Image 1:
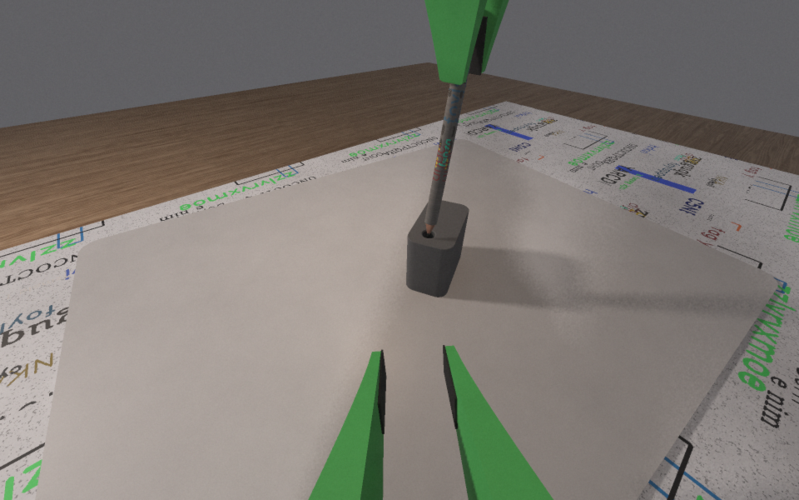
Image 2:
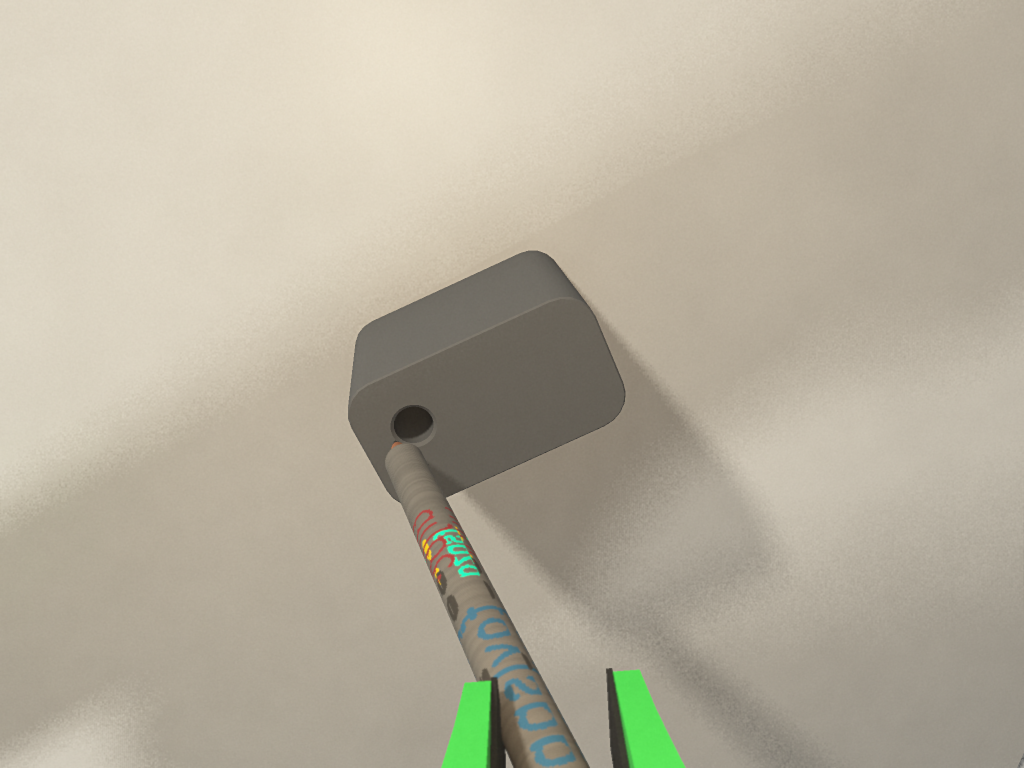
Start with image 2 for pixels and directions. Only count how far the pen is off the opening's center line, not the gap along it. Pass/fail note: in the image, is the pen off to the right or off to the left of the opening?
Off to the left
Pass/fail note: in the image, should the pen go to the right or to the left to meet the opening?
To the right
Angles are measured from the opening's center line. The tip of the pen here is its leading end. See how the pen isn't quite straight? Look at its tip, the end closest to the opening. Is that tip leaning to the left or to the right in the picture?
Left
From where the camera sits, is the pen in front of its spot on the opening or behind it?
behind
